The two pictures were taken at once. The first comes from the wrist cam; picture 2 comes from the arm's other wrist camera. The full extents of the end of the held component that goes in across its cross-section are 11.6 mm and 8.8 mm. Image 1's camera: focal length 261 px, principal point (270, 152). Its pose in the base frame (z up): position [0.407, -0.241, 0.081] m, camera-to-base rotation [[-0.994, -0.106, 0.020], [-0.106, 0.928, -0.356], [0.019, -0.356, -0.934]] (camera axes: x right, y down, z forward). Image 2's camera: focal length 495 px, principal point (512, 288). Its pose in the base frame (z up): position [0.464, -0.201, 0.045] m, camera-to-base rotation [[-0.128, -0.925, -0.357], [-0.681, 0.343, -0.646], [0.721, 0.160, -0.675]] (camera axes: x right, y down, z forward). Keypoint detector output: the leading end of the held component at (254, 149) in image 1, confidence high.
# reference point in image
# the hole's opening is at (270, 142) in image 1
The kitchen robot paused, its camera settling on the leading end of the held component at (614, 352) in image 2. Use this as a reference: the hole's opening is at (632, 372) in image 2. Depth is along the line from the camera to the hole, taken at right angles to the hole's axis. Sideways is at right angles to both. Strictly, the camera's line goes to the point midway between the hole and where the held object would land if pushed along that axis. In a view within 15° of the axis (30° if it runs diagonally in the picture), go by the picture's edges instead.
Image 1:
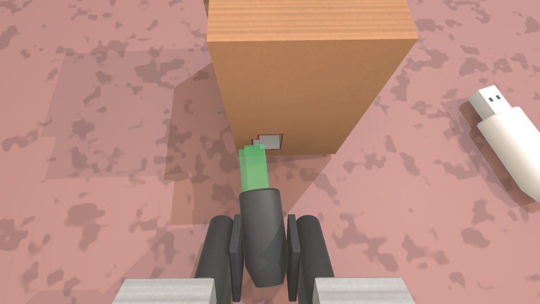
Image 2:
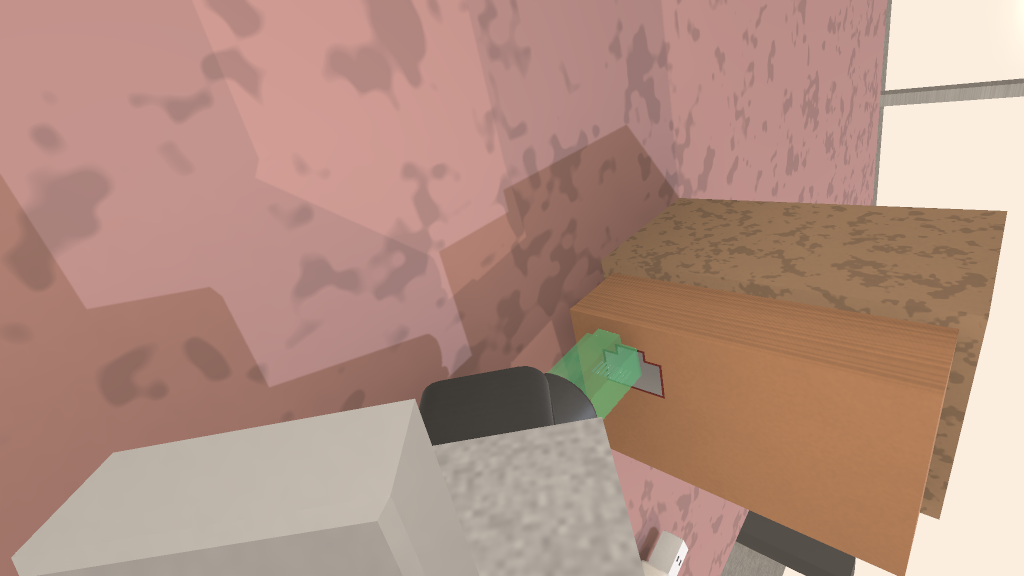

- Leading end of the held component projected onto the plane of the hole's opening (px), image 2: (618, 348)
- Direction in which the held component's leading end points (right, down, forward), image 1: [-0.12, -0.95, 0.30]
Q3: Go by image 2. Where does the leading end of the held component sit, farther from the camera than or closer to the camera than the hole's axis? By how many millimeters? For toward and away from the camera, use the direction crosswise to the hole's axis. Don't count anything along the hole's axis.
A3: 3 mm closer
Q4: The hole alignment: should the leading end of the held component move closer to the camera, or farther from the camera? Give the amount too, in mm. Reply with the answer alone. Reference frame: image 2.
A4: 3 mm farther
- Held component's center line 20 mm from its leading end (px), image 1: (260, 207)
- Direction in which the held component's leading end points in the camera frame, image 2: [0.67, -0.54, 0.51]
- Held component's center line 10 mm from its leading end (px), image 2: (584, 384)
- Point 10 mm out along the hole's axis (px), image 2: (605, 403)
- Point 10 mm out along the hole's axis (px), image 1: (271, 170)
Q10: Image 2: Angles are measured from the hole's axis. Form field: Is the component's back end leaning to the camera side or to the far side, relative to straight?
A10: The back end leans 6° to the far side.
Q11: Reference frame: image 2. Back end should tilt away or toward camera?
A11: toward
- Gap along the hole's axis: 2 mm
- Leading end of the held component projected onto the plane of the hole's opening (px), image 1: (254, 145)
